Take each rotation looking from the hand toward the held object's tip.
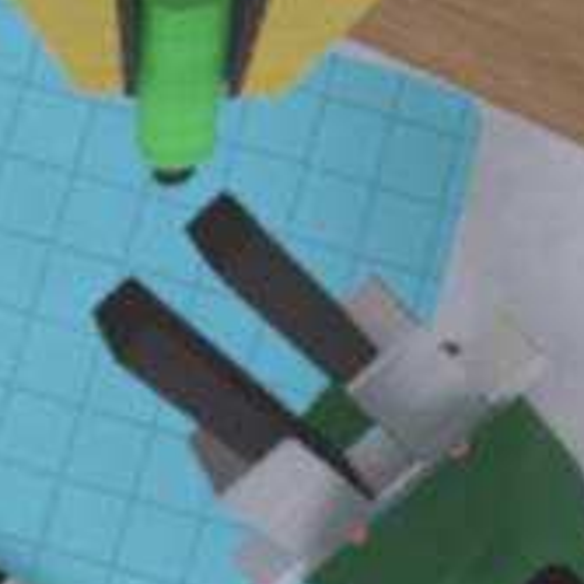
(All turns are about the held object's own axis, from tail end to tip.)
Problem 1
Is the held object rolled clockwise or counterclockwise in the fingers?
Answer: Counterclockwise
